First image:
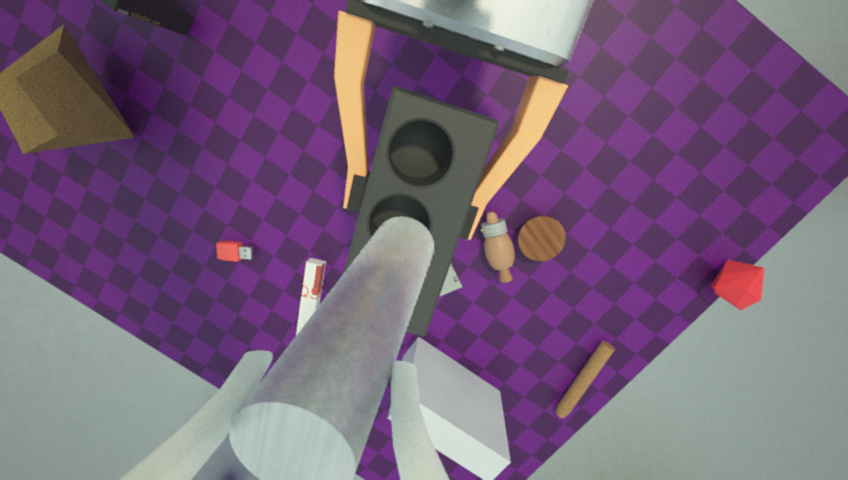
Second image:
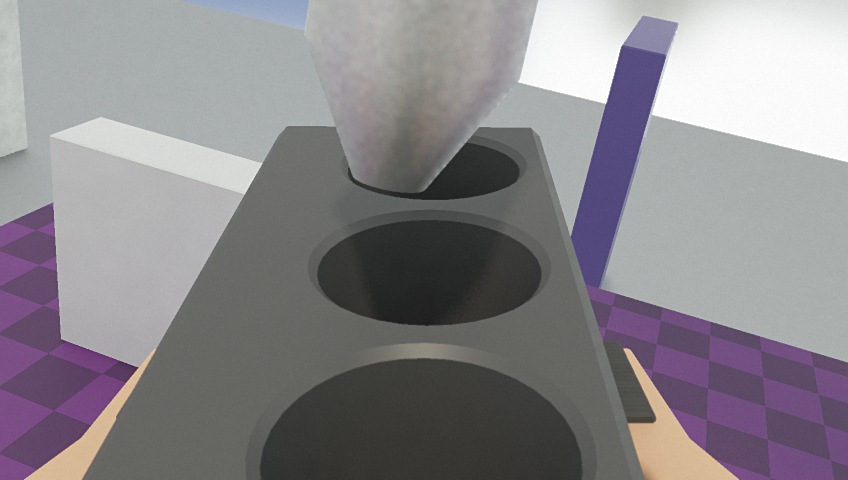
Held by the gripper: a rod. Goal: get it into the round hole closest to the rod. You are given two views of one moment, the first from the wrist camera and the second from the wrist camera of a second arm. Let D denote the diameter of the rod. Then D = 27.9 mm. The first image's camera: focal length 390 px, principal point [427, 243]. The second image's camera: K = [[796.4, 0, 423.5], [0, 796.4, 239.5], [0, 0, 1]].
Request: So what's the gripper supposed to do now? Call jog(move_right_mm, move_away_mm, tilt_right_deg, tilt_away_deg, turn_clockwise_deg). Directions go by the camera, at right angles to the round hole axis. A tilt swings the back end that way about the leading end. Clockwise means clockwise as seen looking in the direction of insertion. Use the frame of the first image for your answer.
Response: jog(-5.8, 0.5, 14, -5, 0)
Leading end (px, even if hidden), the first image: [411, 231]
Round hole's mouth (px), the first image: [399, 226]
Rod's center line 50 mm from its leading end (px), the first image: [384, 281]
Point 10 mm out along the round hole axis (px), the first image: [399, 231]
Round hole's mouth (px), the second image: [429, 259]
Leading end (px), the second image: [389, 181]
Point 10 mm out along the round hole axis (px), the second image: [429, 195]
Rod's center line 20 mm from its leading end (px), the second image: [418, 29]
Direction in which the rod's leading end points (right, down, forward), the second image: [-0.20, 0.94, 0.29]
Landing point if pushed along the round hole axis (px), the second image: [391, 267]
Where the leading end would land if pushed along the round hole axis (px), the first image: [410, 224]
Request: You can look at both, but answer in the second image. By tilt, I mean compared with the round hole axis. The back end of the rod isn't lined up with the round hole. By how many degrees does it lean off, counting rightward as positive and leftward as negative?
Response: +12°
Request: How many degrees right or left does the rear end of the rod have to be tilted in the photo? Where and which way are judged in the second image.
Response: 12° left.
